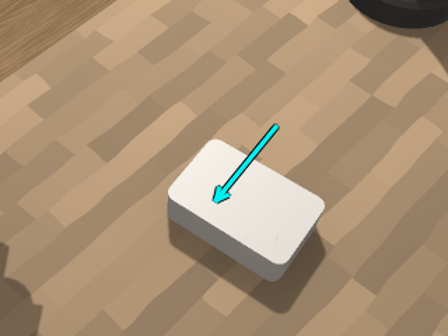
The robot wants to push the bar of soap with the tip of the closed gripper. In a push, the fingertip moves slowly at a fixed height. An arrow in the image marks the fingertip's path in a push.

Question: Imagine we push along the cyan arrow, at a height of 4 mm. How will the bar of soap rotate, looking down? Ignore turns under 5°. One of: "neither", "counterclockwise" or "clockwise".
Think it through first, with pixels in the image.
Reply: The push goes from (275, 126) to (216, 200).
In the image, it goes mostly down.
The center of mass is at (243, 208). Projected to the push's height, it's at (241, 215).
The push's line passes left of the center of mass.
Pushing down, left of the center of mass, turns it counterclockwise.
Answer: counterclockwise
